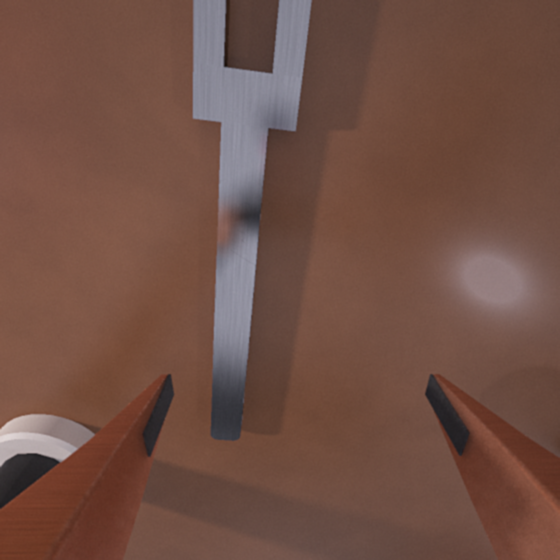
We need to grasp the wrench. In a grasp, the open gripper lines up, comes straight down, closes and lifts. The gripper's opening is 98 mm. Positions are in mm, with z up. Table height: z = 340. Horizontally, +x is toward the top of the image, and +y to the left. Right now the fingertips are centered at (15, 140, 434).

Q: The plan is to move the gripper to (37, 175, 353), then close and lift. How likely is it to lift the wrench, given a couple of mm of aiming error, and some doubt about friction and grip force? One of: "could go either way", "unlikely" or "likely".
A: could go either way

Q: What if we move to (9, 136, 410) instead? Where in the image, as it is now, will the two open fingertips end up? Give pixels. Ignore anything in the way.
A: (198, 357) and (410, 357)

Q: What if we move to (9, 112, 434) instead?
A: (246, 395) and (494, 395)

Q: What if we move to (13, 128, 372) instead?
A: (227, 307) and (402, 307)

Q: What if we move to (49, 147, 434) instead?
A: (140, 307) and (427, 308)
